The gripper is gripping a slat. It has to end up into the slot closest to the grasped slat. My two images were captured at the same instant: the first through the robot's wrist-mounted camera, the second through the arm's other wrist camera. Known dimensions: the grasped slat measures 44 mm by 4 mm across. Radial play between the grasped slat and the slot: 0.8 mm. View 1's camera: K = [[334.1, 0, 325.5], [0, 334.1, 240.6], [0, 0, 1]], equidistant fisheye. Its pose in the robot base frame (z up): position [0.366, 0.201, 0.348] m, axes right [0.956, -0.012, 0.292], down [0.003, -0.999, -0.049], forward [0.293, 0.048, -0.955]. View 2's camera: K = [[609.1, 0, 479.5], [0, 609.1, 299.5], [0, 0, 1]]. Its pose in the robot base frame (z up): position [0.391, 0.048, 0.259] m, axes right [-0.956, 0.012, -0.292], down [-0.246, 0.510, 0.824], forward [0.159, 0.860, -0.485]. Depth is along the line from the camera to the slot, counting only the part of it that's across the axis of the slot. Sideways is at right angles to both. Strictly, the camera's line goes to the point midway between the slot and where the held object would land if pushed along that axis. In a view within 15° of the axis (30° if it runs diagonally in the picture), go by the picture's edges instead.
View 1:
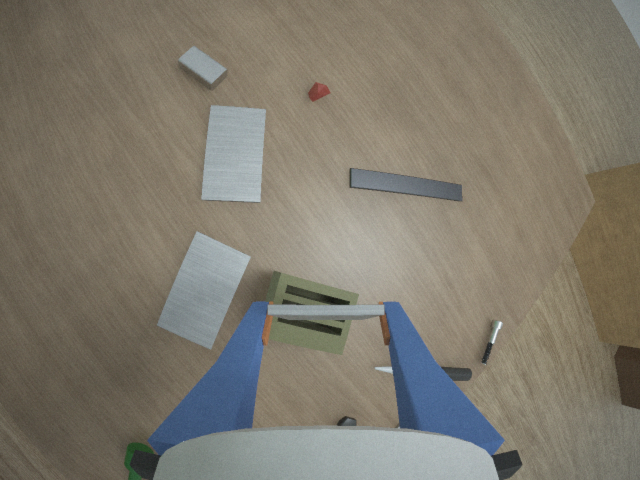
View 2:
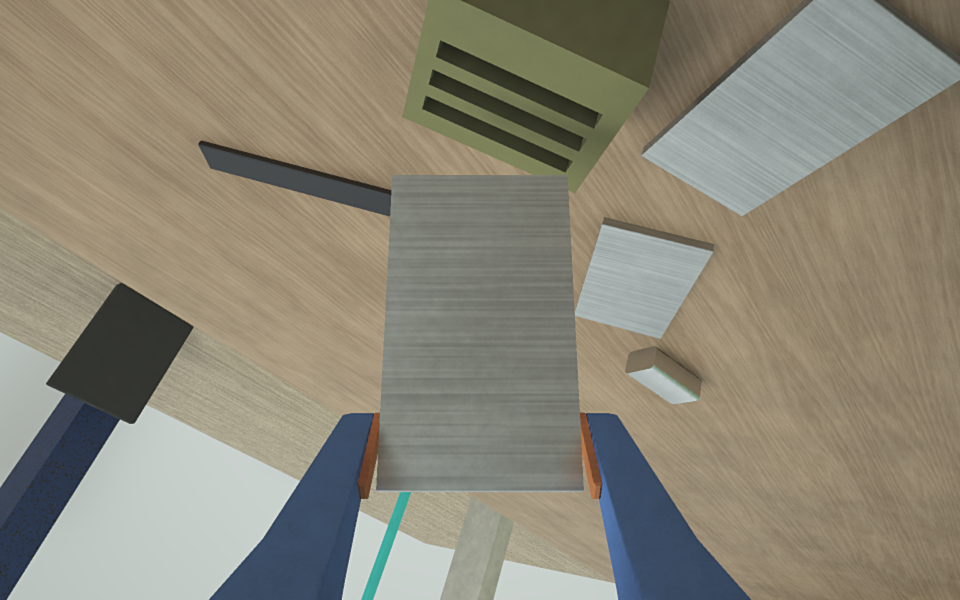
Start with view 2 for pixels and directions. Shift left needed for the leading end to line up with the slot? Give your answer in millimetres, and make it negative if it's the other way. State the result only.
-0.2
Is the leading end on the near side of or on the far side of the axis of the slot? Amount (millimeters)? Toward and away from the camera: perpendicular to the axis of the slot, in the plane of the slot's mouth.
0.6 mm to the far side
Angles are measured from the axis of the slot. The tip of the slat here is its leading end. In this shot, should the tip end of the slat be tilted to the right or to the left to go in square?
It should be tilted to the right.
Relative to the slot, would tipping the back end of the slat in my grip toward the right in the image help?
No
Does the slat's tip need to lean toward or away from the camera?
It needs to lean away from the camera.
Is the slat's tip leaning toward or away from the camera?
It's leaning toward the camera.
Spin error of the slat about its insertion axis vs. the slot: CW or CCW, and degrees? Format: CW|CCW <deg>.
CCW 14
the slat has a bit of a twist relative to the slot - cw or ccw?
ccw
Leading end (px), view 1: (326, 316)
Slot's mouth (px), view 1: (314, 311)
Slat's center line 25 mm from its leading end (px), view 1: (326, 315)
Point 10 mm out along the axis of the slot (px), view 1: (318, 313)
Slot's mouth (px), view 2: (507, 111)
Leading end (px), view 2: (479, 178)
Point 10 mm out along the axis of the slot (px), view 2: (497, 137)
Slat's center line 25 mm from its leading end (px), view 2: (479, 270)
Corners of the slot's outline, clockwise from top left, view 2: (432, 69), (587, 139), (579, 151), (428, 84)
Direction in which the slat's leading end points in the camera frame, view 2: [0.00, -0.95, 0.32]
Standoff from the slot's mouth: 24.7 mm
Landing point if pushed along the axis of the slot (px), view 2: (506, 112)
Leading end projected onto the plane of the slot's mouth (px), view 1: (315, 310)
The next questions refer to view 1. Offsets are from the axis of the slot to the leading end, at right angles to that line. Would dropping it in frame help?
Yes
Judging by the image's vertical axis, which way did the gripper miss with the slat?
Up
